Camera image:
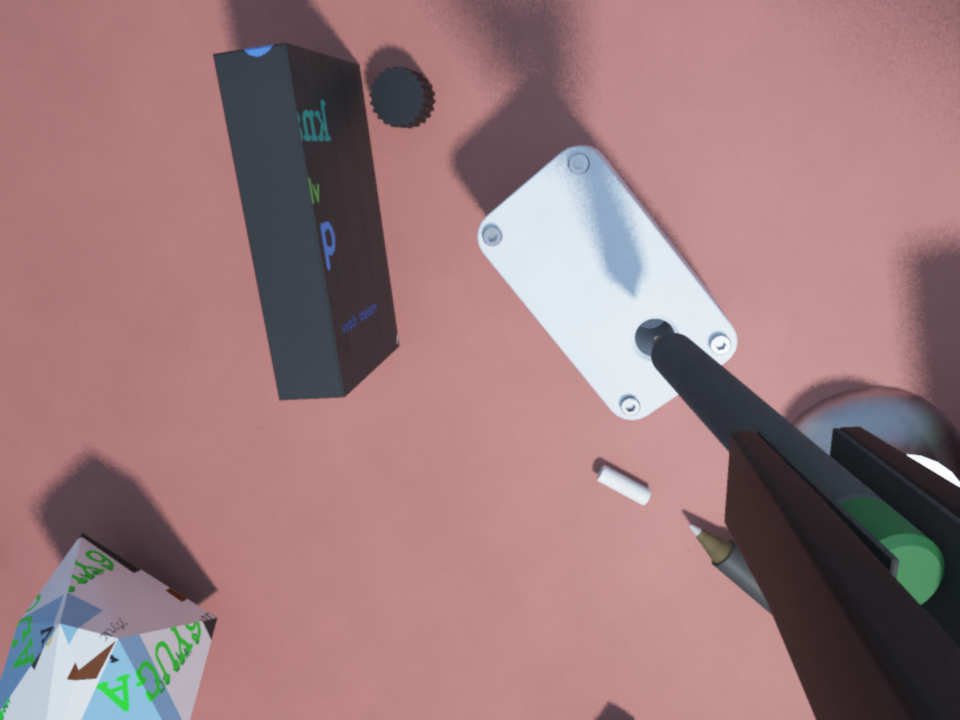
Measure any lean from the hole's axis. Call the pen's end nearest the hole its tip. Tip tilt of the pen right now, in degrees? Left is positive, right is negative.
+11.9°

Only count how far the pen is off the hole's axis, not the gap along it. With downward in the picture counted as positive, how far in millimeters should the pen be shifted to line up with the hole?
+3.9 mm

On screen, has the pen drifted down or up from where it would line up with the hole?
Up

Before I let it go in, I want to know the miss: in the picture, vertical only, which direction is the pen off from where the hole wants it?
Up
